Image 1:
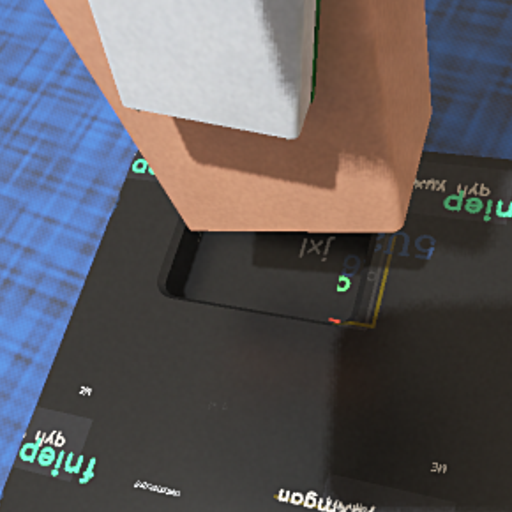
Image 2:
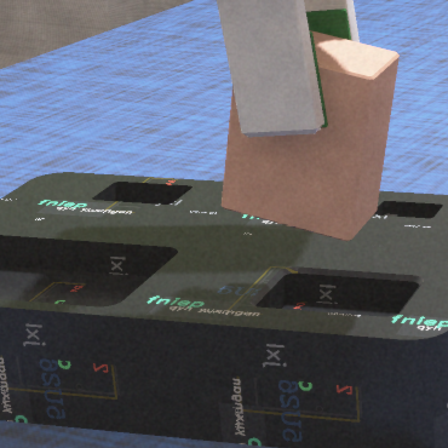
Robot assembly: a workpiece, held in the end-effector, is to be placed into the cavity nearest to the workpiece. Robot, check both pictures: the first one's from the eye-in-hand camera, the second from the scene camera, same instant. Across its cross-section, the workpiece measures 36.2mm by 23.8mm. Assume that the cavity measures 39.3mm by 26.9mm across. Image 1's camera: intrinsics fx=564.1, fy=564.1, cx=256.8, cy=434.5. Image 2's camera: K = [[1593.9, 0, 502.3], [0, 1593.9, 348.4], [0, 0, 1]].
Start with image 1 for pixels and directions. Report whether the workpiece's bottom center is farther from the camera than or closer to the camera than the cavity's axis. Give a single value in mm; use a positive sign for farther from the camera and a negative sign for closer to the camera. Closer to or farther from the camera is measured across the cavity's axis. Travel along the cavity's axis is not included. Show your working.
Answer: Image 1: bottom at (305, 173), cavity at (268, 248)
Image 2: bottom at (300, 209), cavity at (338, 290)
Let g be the gap along the axis, d the offset away from image 1's camera, and s the offset to the right in image 1
s ≈ 8.6 mm
In image 1 it looks 9.8 mm out along the axis: 0.59 g + 0.8 d - 0.05 s = 9.8
In image 2 it looks 22.1 mm out along the axis: 0.93 g - 0.38 d - 0.01 s = 22.1
Solving: g = 22.3 mm, d = -3.7 mm
=> -3.7
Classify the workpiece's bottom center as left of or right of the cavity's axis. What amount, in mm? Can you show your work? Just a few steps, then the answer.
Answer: Bottom at (305, 173), cavity at (268, 248)
Gap along the axis ≈ 22.4 mm
Pushed straight in, it lands at (312, 256)
Its miss has a component of 42.8 px right
Scale that way ≈ 4.99 px/mm
Offset = 42.8 / 4.99 = 8.6 mm
=> 8.6 mm right
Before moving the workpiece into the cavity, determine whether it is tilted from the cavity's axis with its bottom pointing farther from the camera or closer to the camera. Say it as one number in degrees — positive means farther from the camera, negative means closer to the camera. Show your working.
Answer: If it were straight, the workpiece would be seen about 42° from end-on
It's seen about 48° from end-on
Its top leans 48 - 42 = 6° farther from the camera, so its bottom points closer to the camera
=> -6
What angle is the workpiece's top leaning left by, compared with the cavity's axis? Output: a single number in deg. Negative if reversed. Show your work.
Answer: Bottom at (305, 173)
10 mm back along its center line: (287, 121)
If it were straight, that would be at (300, 123)
The difference has a component of 12.0 px left
At about 6.91 px/mm, that's 12.0 / 6.91 = 1.7 mm
Its top leans asin(1.7 / 10) = 10° that way, so its bottom points right
=> 10
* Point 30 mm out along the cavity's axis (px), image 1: (242, 128)
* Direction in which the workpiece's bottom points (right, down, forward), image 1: [0.33, 0.36, 0.87]
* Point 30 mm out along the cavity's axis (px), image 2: (331, 185)
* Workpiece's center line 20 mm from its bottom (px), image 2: (308, 140)
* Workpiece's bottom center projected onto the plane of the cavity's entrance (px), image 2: (305, 287)
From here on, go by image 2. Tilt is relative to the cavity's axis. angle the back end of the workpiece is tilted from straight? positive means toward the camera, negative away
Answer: +6°
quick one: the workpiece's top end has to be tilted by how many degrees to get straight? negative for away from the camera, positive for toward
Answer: -6°
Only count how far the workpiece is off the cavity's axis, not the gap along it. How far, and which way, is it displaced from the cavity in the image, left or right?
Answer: 8.7 mm left
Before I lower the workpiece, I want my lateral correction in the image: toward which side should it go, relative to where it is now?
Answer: The right.
